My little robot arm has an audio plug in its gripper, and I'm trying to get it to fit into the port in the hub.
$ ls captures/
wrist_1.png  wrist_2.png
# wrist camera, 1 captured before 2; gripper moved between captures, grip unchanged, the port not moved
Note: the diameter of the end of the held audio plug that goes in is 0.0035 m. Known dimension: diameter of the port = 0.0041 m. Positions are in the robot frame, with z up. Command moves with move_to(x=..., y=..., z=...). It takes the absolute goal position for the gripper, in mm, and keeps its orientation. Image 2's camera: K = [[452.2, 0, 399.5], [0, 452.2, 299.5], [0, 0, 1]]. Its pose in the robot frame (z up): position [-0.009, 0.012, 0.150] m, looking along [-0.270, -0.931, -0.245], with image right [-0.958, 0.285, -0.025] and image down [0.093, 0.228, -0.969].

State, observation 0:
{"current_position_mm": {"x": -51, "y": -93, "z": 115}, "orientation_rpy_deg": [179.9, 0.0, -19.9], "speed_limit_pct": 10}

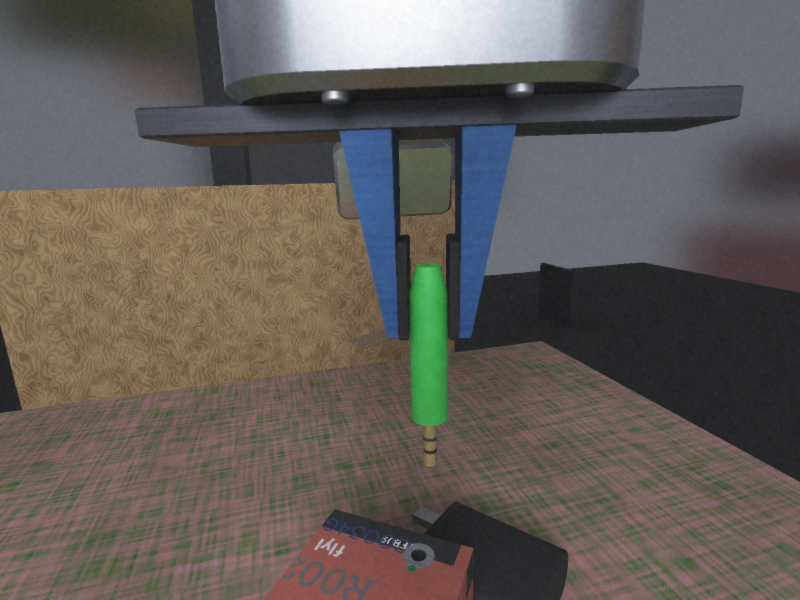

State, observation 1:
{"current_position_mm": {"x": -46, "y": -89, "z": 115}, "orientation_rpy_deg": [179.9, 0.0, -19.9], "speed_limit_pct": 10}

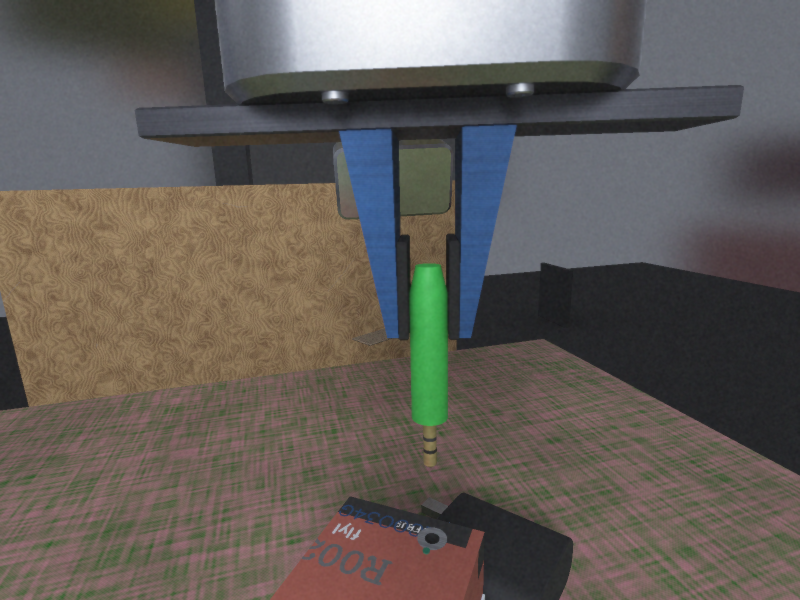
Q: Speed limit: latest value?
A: 10%
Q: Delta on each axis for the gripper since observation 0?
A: {"x": 5, "y": 4, "z": 0}
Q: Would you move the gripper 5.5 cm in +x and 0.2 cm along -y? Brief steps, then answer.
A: Now at {"x": -46, "y": -89, "z": 115}
Move by {"x": 55, "y": -2, "z": 0}
x: -46 + 55 = 9
y: -89 - 2 = -91
z: 115 + 0 = 115
Answer: move_to(x=9, y=-91, z=115)
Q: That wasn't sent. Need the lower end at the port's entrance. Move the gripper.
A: move_to(x=-46, y=-88, z=92)
